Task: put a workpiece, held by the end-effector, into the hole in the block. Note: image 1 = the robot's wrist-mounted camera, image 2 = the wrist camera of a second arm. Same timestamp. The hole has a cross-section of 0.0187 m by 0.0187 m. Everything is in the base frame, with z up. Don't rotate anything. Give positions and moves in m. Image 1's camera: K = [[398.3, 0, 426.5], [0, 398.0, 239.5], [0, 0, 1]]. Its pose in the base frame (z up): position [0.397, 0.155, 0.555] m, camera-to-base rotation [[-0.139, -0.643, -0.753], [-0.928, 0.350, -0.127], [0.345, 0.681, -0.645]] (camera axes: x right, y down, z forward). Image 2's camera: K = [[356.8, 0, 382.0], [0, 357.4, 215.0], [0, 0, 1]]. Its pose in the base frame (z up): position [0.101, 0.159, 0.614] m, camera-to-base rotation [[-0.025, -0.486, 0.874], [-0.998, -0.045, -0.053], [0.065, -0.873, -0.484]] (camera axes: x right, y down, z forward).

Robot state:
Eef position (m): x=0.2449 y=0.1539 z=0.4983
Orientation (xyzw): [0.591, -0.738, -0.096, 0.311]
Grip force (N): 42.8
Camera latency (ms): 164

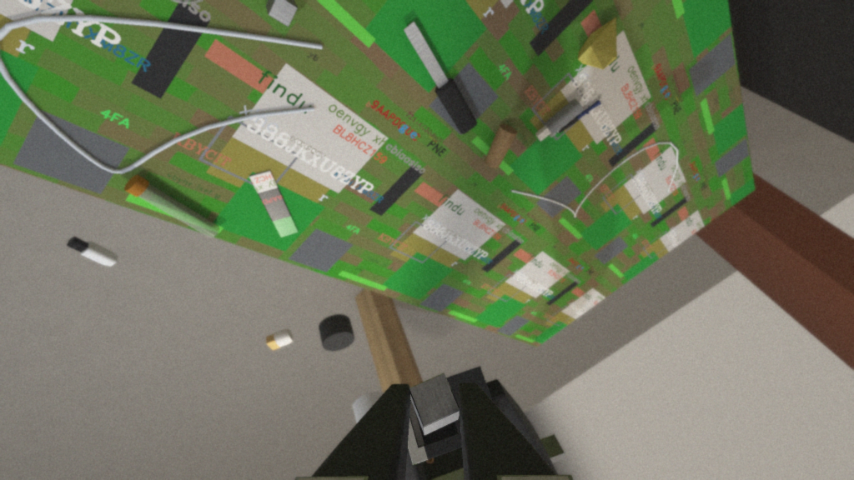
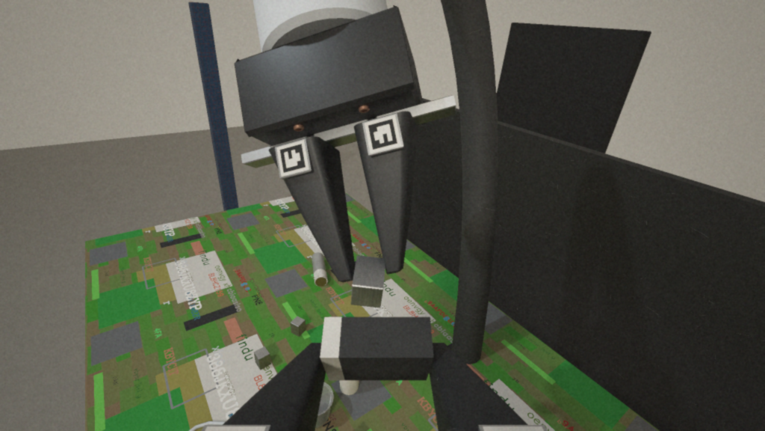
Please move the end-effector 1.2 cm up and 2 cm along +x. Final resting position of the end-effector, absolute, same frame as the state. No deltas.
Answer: x=0.2649 y=0.1539 z=0.5103
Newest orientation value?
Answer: [0.591, -0.738, -0.096, 0.311]
